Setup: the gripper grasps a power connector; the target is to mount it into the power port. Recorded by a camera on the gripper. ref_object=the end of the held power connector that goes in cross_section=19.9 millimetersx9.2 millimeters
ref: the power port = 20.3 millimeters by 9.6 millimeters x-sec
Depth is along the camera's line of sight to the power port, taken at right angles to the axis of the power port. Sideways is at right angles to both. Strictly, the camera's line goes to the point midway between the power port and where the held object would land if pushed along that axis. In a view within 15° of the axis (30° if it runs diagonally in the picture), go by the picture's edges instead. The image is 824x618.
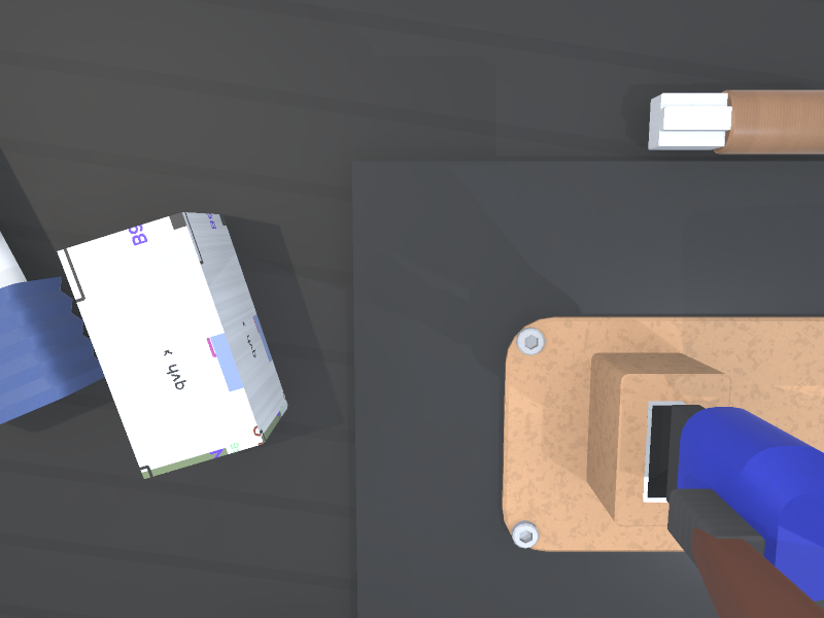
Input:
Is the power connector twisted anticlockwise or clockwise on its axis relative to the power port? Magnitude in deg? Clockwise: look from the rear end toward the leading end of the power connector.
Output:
0 degrees
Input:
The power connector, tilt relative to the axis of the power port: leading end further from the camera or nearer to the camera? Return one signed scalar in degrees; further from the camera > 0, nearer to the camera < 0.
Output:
0
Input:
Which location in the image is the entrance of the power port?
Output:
(672, 452)
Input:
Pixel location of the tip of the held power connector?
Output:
(691, 452)
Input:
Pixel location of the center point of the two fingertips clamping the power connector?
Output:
(758, 509)
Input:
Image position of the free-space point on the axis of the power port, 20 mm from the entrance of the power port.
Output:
(720, 493)
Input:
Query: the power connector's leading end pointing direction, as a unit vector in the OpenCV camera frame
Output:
[0.00, -0.14, 0.99]
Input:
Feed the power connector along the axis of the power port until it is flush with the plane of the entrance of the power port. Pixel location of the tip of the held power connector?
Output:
(678, 442)
